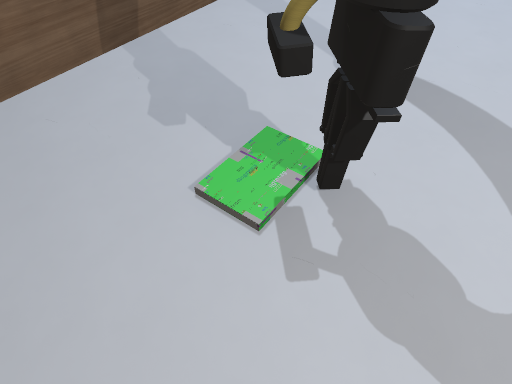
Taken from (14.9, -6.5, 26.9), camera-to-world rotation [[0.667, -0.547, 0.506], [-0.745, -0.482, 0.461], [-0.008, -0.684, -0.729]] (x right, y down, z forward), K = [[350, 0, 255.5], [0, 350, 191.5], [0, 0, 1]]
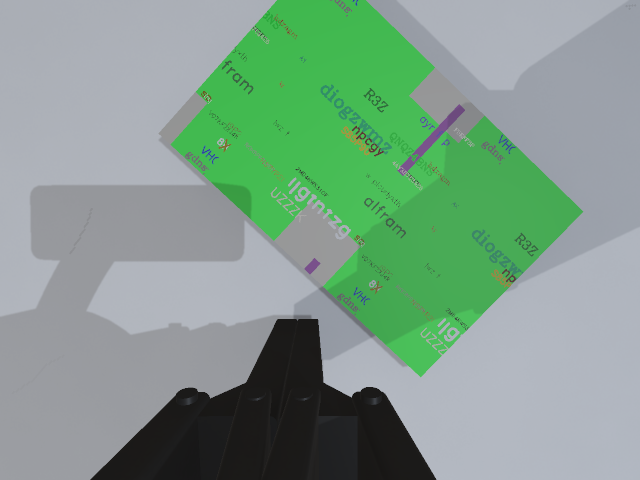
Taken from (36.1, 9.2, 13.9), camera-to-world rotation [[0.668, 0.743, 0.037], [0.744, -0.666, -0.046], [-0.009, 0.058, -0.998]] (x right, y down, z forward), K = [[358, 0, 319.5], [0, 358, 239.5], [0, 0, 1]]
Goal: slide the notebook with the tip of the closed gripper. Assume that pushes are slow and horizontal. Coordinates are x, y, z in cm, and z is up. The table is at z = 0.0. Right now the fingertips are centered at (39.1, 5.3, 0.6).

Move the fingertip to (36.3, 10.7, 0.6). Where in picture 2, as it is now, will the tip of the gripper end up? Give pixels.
(355, 195)

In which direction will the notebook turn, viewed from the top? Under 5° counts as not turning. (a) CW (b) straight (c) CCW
b
